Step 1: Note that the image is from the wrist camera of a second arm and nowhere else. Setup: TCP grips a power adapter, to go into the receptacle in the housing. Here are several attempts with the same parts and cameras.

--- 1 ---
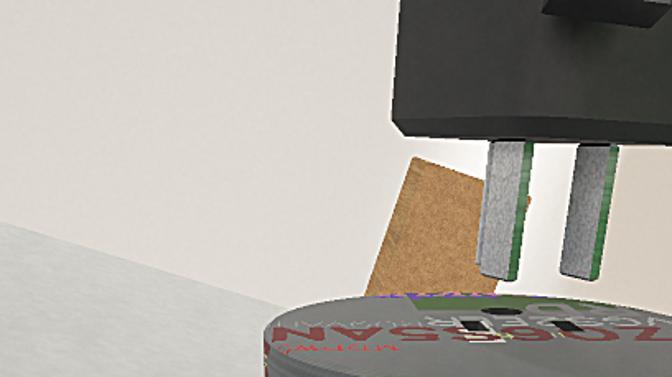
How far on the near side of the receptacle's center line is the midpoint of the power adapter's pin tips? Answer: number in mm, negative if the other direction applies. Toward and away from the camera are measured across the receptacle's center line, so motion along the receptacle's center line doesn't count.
2.9
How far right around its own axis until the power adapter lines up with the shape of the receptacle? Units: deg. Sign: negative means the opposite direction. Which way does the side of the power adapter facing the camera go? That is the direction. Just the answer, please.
-21.2
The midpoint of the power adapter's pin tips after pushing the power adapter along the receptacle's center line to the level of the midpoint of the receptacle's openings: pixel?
(511, 322)

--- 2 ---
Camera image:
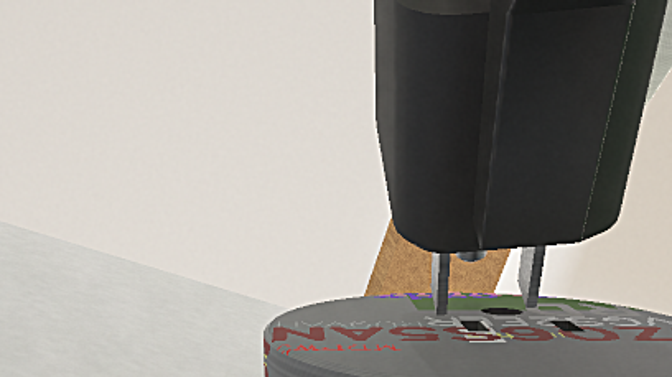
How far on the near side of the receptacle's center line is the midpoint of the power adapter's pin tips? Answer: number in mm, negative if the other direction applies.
-6.7
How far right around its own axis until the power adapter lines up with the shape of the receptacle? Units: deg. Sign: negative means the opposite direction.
0.0
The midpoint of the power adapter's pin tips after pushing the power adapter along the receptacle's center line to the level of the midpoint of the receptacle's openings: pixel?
(474, 309)

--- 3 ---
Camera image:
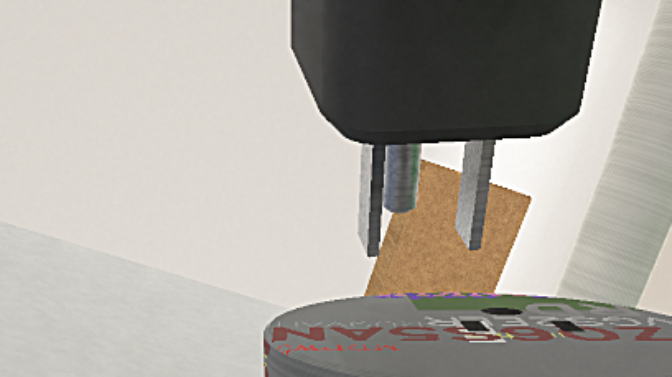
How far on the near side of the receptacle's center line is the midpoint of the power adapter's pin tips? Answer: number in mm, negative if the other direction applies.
9.4
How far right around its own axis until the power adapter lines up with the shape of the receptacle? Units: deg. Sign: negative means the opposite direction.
-7.2
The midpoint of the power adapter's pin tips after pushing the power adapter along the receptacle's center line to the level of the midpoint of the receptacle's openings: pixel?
(404, 327)

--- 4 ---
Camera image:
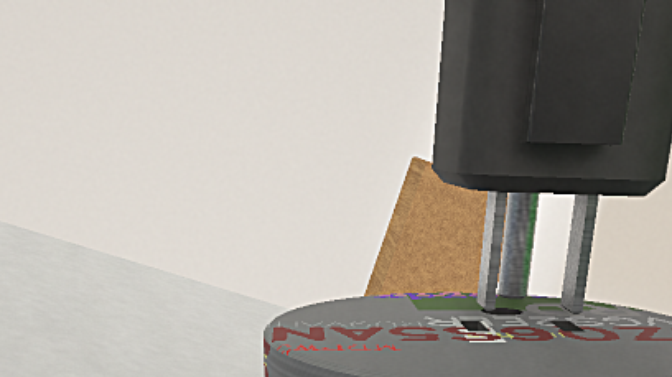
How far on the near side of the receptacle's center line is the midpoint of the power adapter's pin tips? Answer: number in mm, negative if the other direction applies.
-11.5
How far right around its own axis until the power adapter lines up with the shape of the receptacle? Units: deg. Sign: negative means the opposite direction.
1.3
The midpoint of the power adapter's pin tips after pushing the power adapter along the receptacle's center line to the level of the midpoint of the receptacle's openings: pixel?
(520, 305)

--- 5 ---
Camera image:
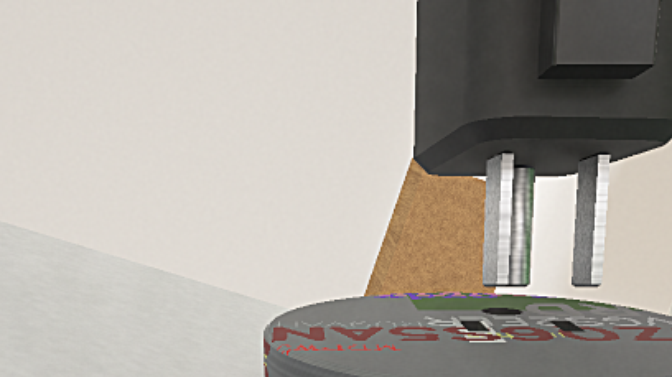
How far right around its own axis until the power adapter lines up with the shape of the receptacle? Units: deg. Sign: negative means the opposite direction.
-5.1
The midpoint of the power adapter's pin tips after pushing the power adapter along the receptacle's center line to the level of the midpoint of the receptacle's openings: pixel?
(524, 319)

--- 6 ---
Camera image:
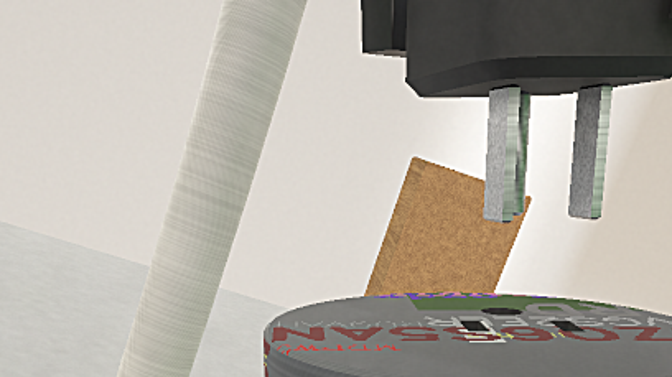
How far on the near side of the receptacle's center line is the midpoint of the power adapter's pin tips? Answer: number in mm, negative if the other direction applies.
-5.2
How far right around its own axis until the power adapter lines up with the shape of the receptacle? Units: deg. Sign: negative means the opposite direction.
-11.0
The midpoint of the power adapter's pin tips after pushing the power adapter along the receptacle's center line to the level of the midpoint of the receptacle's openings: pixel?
(516, 312)

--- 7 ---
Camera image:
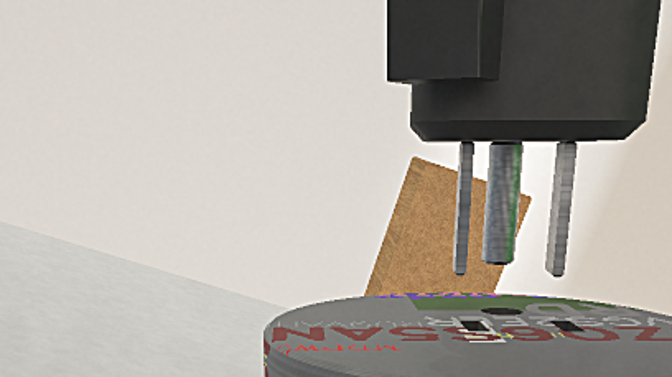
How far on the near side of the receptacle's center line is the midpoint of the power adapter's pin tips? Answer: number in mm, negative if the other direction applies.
-1.3
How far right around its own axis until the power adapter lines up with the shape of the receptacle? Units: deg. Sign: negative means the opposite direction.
6.7
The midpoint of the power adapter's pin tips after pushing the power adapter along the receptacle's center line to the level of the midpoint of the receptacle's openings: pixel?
(498, 316)

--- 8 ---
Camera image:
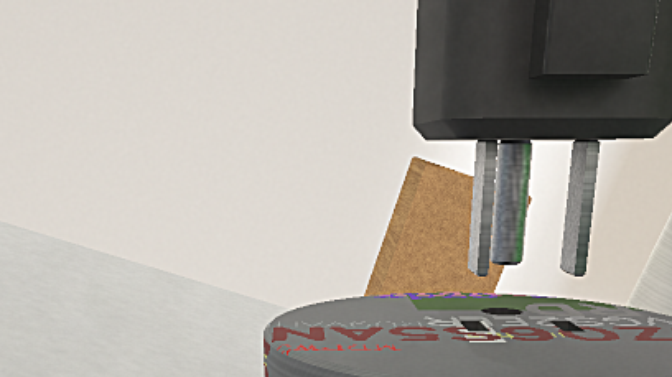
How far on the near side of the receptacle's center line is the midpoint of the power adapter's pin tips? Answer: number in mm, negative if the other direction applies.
0.0
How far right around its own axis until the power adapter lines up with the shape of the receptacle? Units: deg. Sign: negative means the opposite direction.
0.0
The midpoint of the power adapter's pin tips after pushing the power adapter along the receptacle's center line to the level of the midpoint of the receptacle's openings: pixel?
(511, 318)
